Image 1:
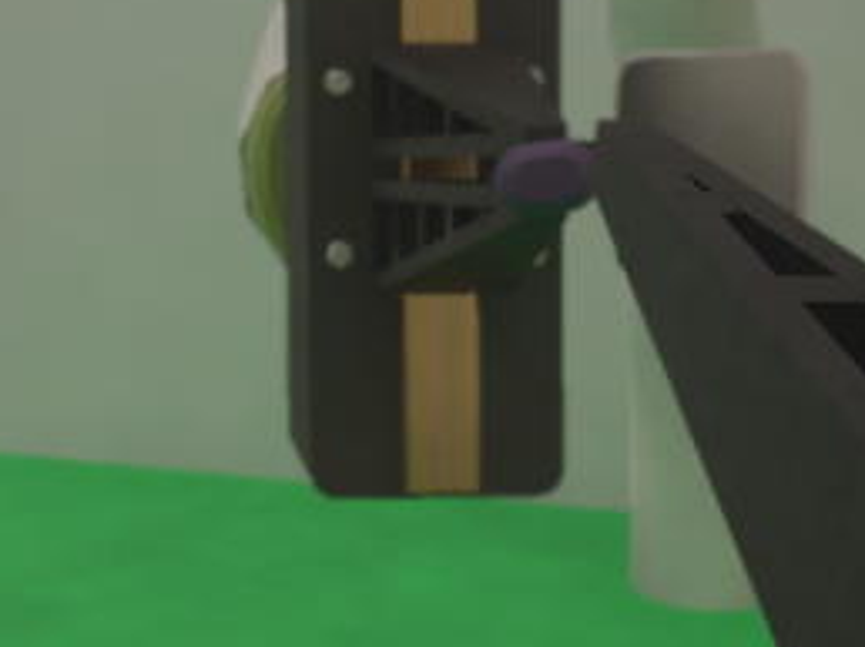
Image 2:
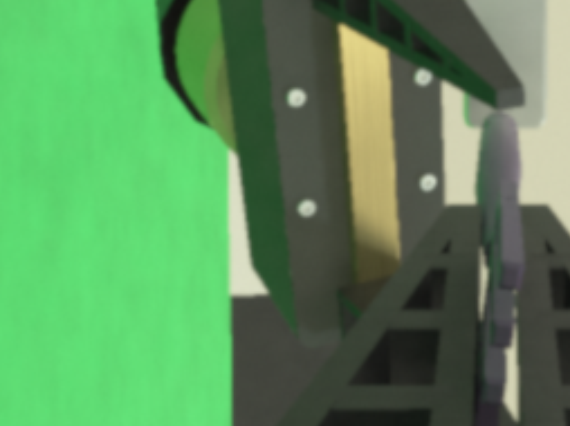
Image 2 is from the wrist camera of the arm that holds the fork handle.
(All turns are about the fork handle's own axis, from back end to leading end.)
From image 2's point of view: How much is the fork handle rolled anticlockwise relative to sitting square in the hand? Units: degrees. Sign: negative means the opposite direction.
-7.9

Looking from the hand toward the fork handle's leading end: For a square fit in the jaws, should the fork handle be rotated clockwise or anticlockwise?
Anticlockwise

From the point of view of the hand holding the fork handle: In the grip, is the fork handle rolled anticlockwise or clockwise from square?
Clockwise

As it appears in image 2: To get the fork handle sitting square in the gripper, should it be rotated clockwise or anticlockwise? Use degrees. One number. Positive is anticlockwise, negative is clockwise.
7.9

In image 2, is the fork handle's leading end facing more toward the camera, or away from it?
Away
